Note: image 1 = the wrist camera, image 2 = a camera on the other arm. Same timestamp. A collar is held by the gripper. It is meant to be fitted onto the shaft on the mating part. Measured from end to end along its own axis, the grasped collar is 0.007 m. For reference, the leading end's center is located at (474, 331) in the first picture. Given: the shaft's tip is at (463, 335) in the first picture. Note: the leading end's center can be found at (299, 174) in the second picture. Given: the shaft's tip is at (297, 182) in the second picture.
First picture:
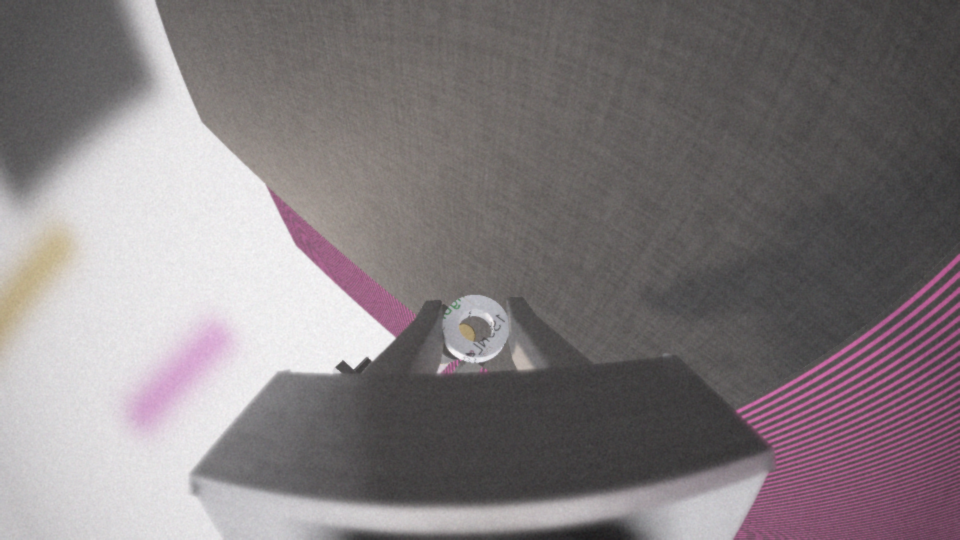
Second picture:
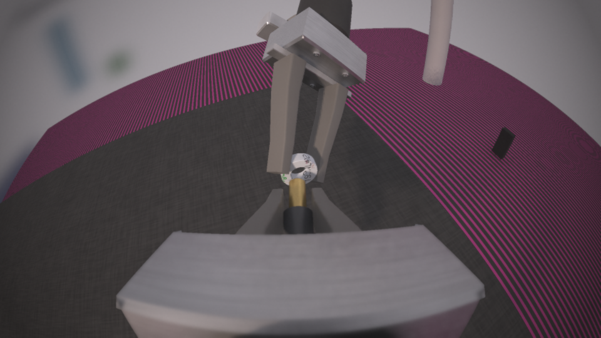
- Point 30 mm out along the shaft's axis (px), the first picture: (476, 326)
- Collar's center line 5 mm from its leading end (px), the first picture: (475, 327)
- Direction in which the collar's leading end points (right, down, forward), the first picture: [-0.11, 0.49, 0.87]
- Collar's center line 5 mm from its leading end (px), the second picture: (298, 169)
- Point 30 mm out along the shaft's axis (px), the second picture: (296, 149)
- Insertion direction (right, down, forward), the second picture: [0.03, 0.80, -0.61]
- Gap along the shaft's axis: 8.8 mm
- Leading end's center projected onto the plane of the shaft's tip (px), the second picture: (300, 184)
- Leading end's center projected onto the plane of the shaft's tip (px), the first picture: (470, 334)
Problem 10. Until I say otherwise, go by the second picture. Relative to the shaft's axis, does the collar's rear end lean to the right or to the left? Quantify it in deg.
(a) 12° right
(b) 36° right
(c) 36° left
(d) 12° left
d
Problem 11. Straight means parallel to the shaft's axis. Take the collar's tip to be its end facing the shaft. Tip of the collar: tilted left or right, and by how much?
Right by 12°
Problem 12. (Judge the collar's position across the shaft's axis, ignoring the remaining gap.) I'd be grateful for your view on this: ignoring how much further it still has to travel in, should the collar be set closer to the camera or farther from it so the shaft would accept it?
closer
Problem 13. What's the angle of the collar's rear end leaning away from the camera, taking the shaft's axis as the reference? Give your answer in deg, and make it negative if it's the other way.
7
